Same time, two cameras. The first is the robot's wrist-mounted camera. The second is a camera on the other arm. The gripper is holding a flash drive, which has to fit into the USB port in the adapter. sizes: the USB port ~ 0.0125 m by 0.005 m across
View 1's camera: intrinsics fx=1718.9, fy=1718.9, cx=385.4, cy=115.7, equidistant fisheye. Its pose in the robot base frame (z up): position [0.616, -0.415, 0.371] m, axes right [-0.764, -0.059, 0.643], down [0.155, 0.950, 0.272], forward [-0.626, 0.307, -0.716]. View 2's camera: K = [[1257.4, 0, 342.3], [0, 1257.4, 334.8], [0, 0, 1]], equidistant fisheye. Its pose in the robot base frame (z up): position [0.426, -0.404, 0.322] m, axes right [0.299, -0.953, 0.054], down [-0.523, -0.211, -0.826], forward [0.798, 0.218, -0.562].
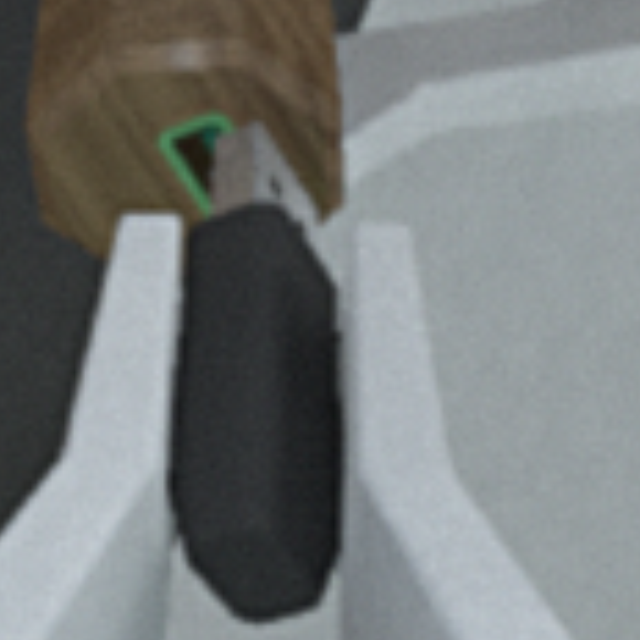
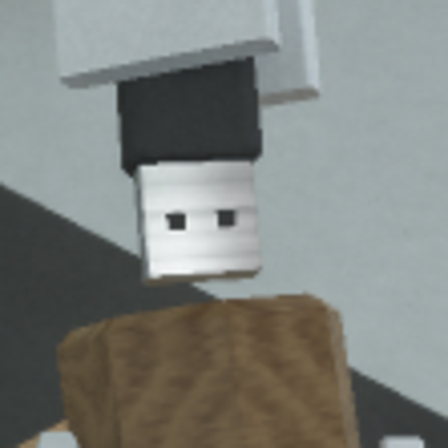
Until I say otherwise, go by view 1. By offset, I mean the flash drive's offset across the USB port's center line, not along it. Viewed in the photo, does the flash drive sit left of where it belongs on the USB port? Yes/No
No
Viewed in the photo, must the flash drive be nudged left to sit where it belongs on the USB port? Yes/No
Yes
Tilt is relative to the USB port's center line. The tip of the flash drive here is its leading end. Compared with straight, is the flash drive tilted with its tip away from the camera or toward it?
It's tilted with its tip away from the camera.
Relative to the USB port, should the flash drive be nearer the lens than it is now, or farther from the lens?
Farther
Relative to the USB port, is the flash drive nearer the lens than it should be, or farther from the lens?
Nearer
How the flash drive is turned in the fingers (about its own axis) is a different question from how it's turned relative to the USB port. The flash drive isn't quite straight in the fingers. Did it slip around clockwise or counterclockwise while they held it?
It slipped around counterclockwise, 28 degrees.
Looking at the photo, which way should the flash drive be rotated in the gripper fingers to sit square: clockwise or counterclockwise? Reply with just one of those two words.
clockwise
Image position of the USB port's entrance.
[222, 176]
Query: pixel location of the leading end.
[267, 174]
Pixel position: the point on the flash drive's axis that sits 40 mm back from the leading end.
[256, 517]
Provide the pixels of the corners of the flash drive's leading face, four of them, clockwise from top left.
[214, 136], [259, 119], [318, 211], [274, 227]
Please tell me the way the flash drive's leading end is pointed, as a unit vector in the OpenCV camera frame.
[-0.03, -0.61, 0.79]
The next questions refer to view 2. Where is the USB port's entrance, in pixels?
[193, 313]
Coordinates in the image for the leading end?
[202, 278]
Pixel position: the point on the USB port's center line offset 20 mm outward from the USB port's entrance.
[169, 131]
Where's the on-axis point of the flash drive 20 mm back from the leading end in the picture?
[186, 93]
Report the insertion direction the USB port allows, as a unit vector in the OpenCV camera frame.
[0.14, 0.99, -0.05]
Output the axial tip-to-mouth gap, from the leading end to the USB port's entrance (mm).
3.0 mm
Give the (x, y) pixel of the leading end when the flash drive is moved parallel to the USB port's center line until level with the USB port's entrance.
[206, 307]
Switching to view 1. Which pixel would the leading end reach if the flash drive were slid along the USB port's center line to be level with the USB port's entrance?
[266, 153]
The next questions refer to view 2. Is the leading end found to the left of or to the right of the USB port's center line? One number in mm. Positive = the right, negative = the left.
+1.5
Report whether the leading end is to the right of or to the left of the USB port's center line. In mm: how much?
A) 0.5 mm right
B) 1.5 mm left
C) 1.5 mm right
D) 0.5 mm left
C
